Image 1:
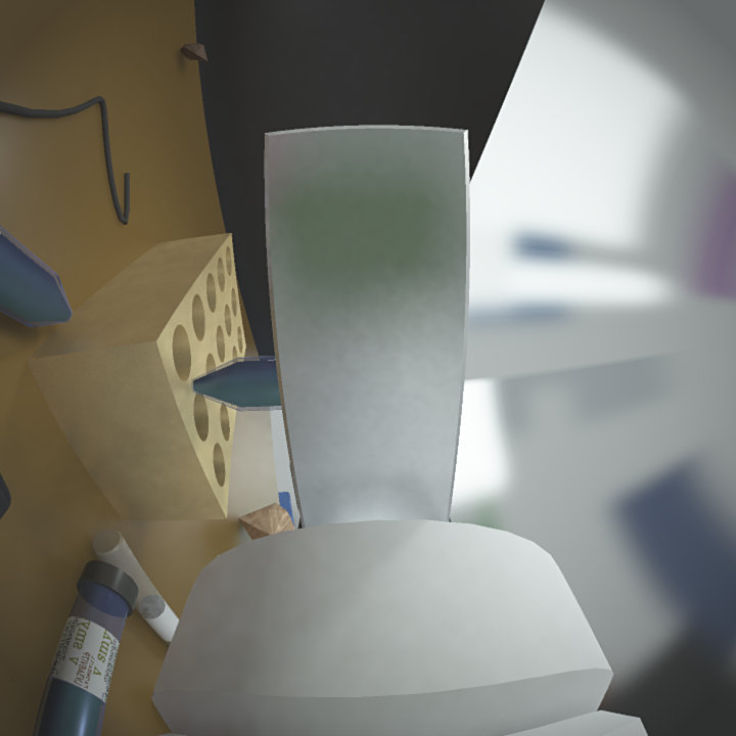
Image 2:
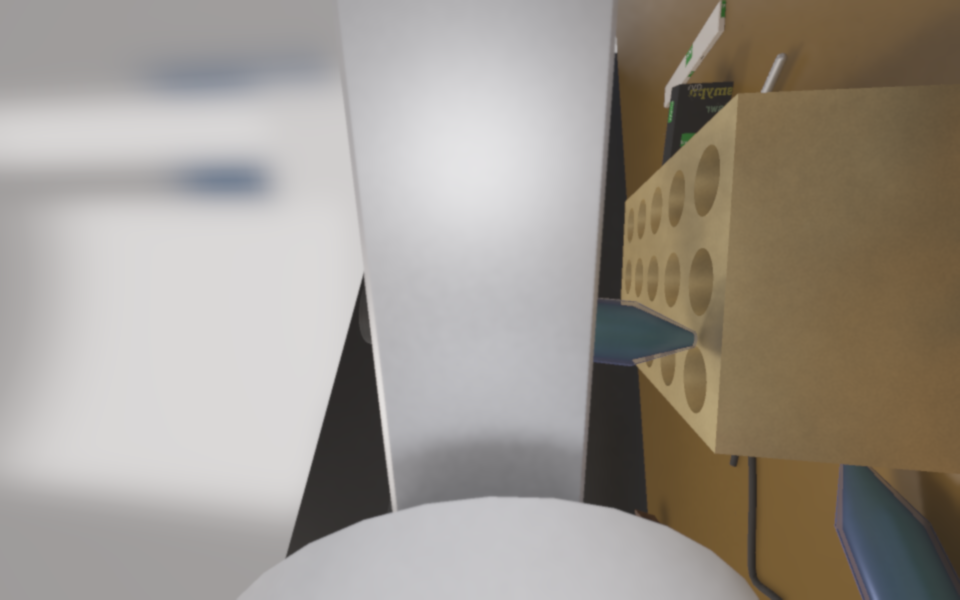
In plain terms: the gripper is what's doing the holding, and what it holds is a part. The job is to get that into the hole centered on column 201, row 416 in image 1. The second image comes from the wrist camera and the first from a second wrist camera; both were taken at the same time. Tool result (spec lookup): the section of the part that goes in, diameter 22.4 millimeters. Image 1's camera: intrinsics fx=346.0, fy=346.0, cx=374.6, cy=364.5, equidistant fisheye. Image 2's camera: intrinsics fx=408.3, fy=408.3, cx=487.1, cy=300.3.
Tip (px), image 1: (193,385)
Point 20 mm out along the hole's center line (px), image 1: (242,412)
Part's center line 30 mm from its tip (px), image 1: (261,383)
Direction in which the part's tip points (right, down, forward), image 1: [-0.97, 0.03, -0.24]
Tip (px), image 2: (694,339)
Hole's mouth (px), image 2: (700,282)
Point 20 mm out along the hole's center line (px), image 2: (638,280)
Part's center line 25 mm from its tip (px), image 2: (618,331)
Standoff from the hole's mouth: 1.8 mm
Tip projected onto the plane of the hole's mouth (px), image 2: (699,339)
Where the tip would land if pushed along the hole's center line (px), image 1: (189,386)

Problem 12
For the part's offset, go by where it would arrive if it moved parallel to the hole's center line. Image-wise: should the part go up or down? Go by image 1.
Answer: Down

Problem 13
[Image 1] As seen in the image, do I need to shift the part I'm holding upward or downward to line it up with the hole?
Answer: downward

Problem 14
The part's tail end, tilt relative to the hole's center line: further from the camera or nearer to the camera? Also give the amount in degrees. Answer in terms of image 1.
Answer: Further, 1 degree

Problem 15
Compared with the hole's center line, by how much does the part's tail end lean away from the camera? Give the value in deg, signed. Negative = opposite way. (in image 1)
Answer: +1

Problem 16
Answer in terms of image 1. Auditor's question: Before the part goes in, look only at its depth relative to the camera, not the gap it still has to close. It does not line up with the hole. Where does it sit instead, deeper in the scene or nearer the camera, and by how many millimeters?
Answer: Nearer the camera, 14.3 mm

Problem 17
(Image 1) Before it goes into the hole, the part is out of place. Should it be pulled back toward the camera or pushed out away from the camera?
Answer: Pushed out

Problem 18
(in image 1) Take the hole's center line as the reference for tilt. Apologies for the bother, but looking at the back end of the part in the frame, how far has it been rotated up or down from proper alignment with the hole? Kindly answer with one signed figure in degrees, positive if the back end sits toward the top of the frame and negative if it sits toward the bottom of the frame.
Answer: -3°

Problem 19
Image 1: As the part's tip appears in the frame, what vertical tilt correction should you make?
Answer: Tip tilted down
